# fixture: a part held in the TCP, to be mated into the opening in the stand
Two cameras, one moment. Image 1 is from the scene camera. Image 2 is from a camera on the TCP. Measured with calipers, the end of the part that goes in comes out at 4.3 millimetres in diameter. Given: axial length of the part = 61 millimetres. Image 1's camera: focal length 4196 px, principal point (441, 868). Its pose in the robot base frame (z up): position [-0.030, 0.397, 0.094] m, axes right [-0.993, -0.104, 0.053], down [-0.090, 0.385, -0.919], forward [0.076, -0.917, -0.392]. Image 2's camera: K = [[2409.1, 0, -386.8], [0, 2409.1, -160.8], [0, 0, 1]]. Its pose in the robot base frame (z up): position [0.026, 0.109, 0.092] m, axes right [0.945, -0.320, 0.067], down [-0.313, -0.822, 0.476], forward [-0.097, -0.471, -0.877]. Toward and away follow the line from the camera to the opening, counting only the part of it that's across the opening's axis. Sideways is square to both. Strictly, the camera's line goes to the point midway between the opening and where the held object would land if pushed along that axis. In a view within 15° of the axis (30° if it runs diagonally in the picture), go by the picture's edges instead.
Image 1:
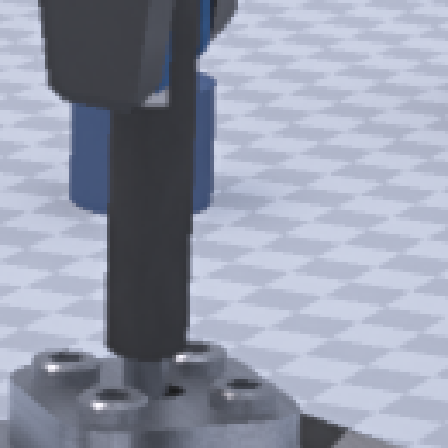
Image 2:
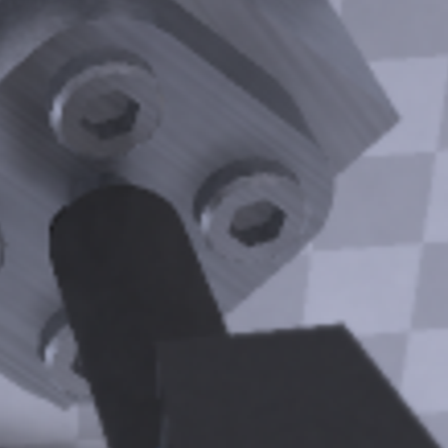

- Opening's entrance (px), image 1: (161, 390)
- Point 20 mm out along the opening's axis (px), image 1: (166, 187)
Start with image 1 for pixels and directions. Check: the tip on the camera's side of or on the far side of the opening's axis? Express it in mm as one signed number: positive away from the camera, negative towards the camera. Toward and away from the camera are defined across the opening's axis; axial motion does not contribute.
-1.6
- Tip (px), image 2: (102, 202)
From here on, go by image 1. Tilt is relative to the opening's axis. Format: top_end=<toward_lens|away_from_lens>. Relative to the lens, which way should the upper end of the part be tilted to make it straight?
top_end=away_from_lens
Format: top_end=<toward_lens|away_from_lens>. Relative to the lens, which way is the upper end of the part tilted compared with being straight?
top_end=toward_lens
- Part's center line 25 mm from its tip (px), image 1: (152, 147)
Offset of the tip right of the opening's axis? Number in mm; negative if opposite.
-1.6
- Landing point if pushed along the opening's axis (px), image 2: (100, 198)
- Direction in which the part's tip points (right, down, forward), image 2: [0.01, -0.35, 0.94]
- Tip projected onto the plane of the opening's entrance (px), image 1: (144, 395)
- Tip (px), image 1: (144, 391)
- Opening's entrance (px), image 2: (86, 227)
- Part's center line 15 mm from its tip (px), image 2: (151, 339)
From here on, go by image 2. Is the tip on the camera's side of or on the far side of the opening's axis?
Camera's side
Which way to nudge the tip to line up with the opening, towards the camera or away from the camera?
Away
